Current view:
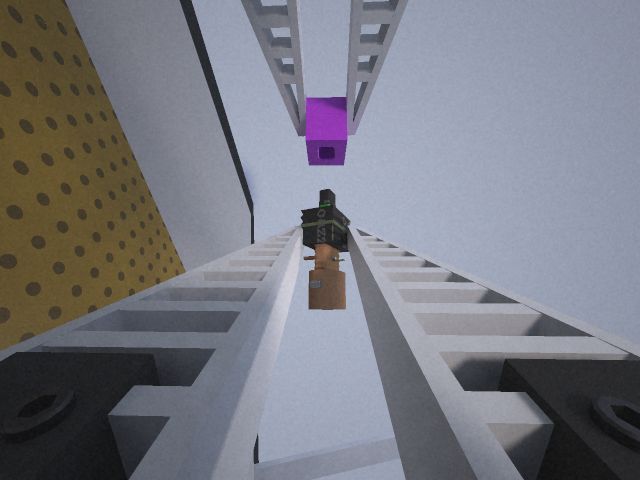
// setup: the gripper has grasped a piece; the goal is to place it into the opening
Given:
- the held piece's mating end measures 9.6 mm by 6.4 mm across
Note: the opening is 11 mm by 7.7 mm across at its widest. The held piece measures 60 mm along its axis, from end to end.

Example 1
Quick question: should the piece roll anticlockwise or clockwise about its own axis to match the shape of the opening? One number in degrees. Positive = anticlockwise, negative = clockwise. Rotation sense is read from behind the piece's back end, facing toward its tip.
-24
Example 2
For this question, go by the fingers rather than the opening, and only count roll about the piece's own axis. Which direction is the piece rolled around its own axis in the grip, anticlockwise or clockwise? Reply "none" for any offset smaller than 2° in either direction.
anticlockwise
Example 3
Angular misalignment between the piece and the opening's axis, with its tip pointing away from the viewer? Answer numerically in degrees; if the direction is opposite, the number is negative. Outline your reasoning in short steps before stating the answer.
If it were straight, the piece would be seen about 66° from end-on
It's seen about 64° from end-on
Its back end leans 66 - 64 = 2° toward the viewer, so its tip points away from the viewer
Final answer: +2
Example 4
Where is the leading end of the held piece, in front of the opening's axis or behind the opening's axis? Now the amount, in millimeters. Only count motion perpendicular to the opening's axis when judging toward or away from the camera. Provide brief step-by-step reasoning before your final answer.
Tip at (327, 193), opening at (326, 153)
Gap along the axis ≈ 17.6 mm
Pushed straight in, it lands at (327, 163)
Its miss has a component of 9.5 px away from the viewer
Scale that way ≈ 1.02 px/mm
Offset = 9.5 / 1.02 = 9.3 mm
Final answer: 9.3 mm behind
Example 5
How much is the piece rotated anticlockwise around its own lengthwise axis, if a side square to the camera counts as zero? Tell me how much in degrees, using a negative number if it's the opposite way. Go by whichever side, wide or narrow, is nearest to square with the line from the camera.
+23
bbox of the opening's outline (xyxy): [318, 147, 334, 159]
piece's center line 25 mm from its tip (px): (327, 237)
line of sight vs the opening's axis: 58°
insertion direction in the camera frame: [0.01, -0.97, 0.22]
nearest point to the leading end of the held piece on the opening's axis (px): (326, 185)
